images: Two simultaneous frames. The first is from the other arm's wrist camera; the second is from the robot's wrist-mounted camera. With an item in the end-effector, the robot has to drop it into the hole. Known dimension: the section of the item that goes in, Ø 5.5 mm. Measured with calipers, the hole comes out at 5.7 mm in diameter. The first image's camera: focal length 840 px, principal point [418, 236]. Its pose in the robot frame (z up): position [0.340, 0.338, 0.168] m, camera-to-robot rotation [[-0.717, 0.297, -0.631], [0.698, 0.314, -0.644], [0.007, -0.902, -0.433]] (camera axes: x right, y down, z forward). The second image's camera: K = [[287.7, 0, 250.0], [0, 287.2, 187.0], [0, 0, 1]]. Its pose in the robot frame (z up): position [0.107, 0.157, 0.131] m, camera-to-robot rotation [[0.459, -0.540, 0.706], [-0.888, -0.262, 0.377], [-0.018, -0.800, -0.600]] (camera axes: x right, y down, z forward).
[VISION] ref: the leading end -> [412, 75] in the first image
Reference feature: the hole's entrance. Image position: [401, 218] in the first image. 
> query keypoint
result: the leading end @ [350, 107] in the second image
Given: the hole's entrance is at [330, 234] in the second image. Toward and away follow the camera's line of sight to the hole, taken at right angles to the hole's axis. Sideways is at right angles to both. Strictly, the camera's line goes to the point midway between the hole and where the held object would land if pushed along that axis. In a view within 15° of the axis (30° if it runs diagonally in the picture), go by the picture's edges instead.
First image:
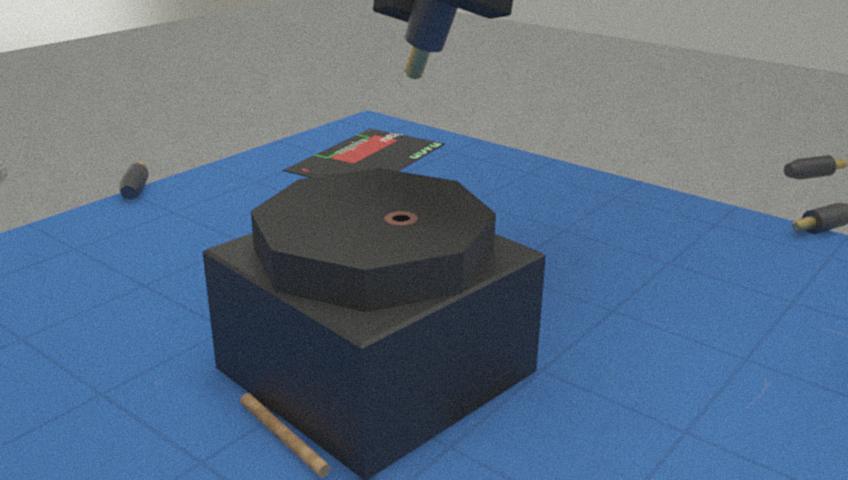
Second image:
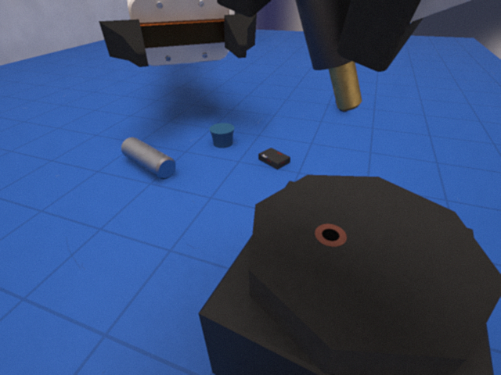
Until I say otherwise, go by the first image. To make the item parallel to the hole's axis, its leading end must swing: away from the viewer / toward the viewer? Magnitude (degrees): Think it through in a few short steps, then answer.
If it were straight, the item would be seen about 75° from end-on
It's seen about 64° from end-on
Its top leans 75 - 64 = 11° toward the viewer, so its leading end points away from the viewer
Answer: toward, 11°
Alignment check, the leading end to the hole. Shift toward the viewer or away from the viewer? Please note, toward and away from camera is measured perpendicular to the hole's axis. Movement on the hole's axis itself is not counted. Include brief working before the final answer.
The first image: leading end at [412, 75], hole at [401, 218]
The second image: leading end at [350, 107], hole at [330, 234]
Let g be the gap along the axis, d the offset away from the first image's camera, and s the offset to the right in the first image
s ≈ 3.2 mm
In the first image it looks 41.1 mm out along the axis: 0.91 g + 0.41 d = 41.1
In the second image it looks 29.6 mm out along the axis: 0.71 g - 0.54 d - 0.45 s = 29.6
Solving: g = 44.6 mm, d = 1.2 mm
Answer: toward
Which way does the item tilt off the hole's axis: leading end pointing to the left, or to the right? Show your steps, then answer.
Leading end at [412, 75]
20 mm back along its center line: [433, 12]
If it were straight, that would be at [412, 5]
The difference has a component of 21.3 px to the right
At about 3.62 px/mm, that's 21.3 / 3.62 = 5.9 mm
Its top leans asin(5.9 / 20) = 17° that way, so its leading end points to the left
Answer: left
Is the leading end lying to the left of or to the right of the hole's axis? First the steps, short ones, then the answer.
Leading end at [412, 75], hole at [401, 218]
Gap along the axis ≈ 44.5 mm
Pushed straight in, it lands at [411, 216]
Its miss has a component of 10.4 px to the right
Scale that way ≈ 3.22 px/mm
Offset = 10.4 / 3.22 = 3.2 mm
Answer: right
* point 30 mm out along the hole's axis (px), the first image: [400, 125]
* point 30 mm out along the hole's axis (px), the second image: [347, 156]
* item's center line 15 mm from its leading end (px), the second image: [336, 39]
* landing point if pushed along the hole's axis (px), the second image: [324, 240]
